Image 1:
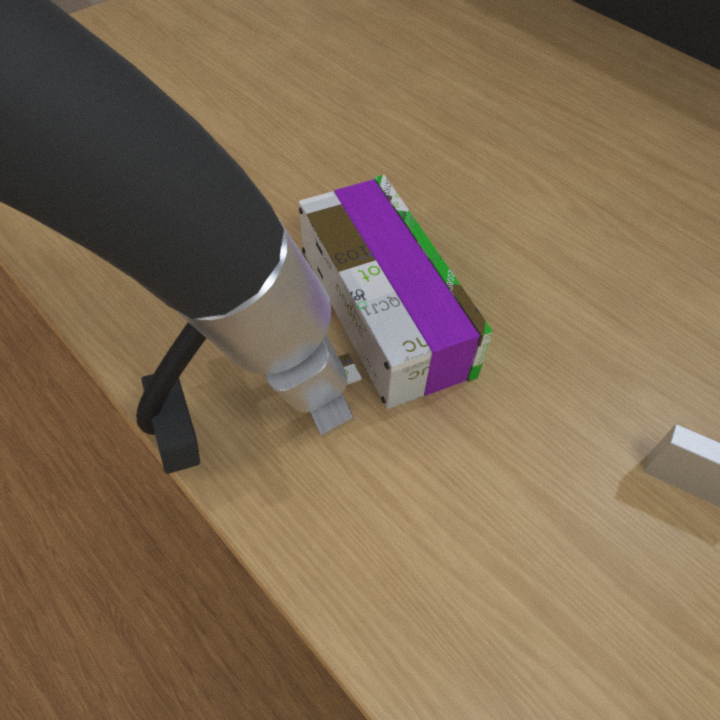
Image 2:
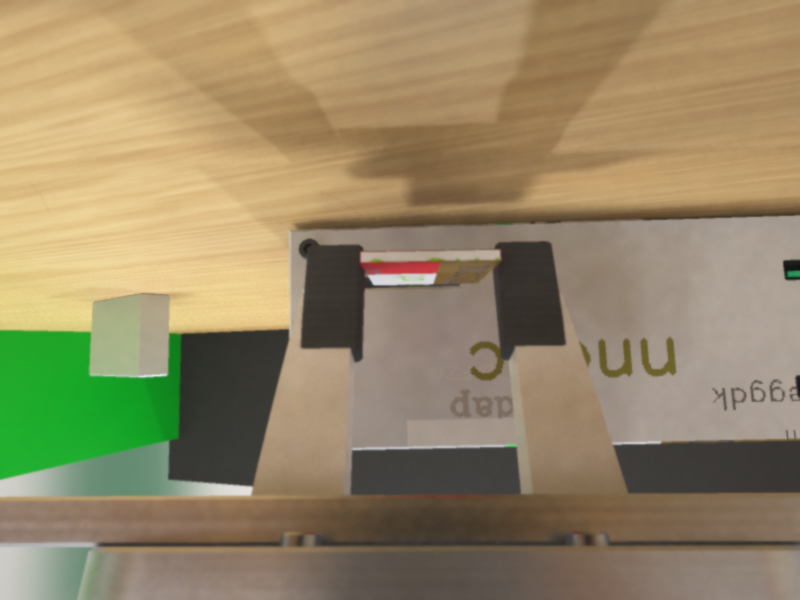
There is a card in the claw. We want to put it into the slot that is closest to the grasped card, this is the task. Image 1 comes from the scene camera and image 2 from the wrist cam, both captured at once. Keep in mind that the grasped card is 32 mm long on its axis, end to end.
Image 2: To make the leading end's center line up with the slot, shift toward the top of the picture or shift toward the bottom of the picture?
up
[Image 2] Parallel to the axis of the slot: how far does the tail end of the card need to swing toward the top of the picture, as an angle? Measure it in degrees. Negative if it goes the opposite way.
0
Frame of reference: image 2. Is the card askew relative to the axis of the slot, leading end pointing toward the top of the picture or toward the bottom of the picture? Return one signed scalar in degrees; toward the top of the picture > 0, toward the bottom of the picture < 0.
0
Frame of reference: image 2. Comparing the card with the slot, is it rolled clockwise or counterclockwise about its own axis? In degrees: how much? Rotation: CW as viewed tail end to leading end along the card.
clockwise, 1°
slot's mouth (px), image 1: [370, 365]
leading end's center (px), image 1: [355, 366]
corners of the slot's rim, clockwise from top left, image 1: [363, 352], [377, 378], [377, 380], [363, 354]
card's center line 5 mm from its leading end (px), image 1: [348, 368]
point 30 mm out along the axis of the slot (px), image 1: [332, 379]
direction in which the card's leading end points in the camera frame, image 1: [0.92, -0.32, 0.24]
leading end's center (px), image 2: [425, 279]
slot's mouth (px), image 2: [410, 281]
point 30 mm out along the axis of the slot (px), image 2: [410, 261]
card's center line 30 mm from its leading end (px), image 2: [430, 257]
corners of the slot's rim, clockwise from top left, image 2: [361, 276], [459, 273], [460, 285], [361, 288]
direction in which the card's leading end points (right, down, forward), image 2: [0.03, 0.12, 0.99]
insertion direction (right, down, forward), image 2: [0.03, 0.12, 0.99]
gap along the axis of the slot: 10.5 mm
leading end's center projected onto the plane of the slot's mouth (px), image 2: [424, 285]
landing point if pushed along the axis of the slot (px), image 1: [368, 361]
